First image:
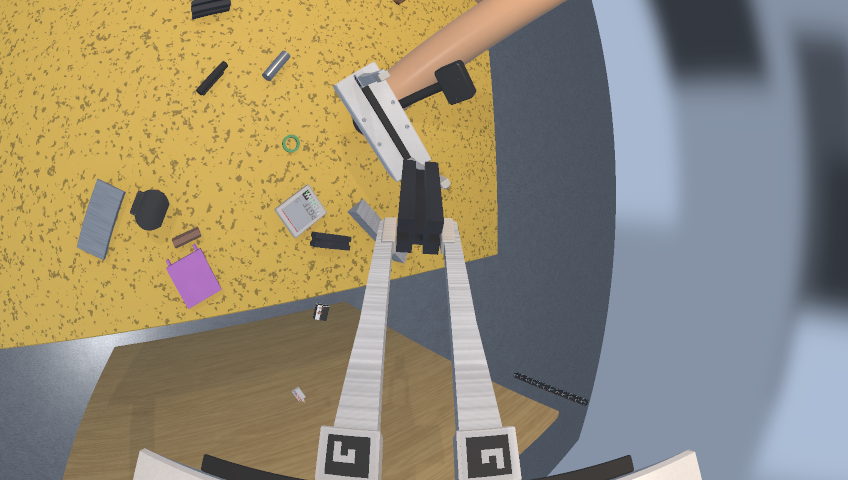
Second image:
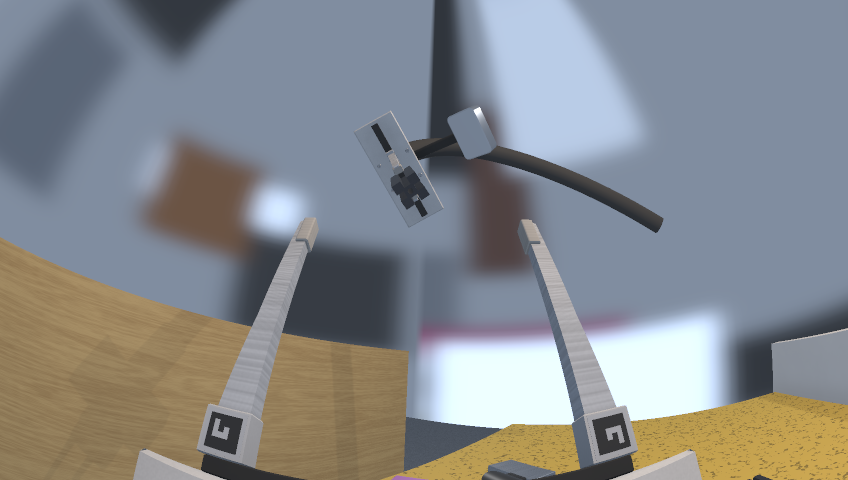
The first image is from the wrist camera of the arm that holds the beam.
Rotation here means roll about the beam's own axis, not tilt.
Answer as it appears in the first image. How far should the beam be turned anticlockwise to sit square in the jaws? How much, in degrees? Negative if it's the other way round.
5

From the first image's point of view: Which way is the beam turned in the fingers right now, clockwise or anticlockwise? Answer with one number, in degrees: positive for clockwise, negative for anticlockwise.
5
